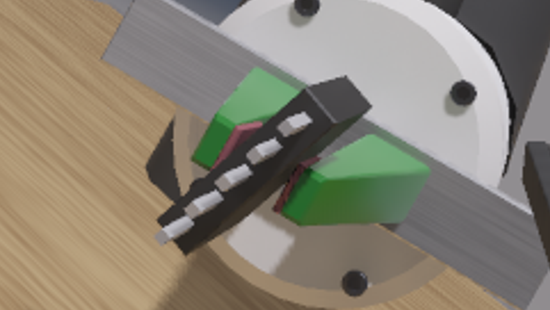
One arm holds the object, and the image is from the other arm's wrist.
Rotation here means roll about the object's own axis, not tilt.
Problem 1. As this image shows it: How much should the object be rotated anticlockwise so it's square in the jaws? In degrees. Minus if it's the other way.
+19

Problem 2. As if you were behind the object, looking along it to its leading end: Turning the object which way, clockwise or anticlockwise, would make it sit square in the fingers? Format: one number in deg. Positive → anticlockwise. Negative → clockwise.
-19

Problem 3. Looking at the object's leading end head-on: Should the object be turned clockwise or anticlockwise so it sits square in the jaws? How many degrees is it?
Anticlockwise, 19 deg
